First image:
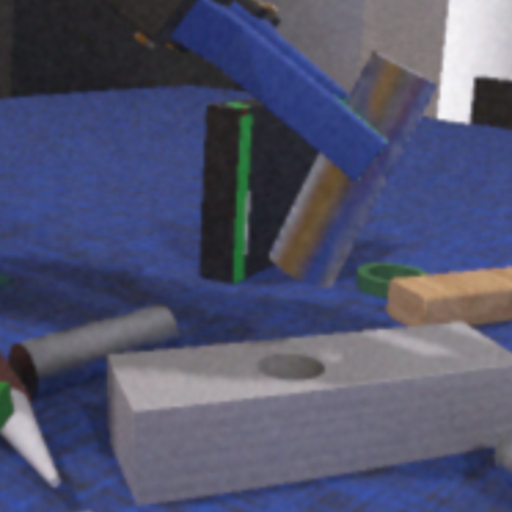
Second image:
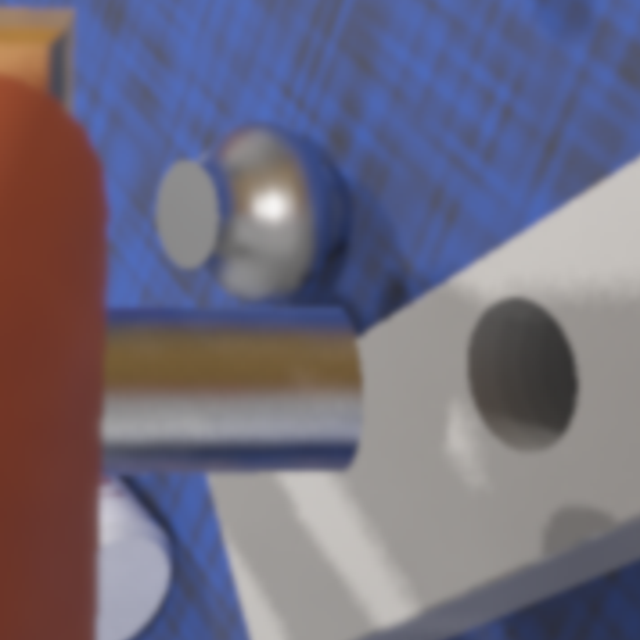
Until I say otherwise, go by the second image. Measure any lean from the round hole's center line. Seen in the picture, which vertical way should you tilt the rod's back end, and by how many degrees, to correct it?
Down, 4.3°
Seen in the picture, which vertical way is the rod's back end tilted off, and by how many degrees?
Up, 4.3°
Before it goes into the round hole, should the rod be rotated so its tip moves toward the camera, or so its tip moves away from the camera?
It should be rotated so its tip moves away from the camera.
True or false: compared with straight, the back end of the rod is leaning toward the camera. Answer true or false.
false
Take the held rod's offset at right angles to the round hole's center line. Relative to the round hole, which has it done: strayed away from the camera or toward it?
away
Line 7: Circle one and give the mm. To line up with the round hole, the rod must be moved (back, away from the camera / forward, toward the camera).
Forward, toward the camera, 1.0 mm
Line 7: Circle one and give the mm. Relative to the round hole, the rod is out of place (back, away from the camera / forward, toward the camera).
Back, away from the camera, 1.0 mm
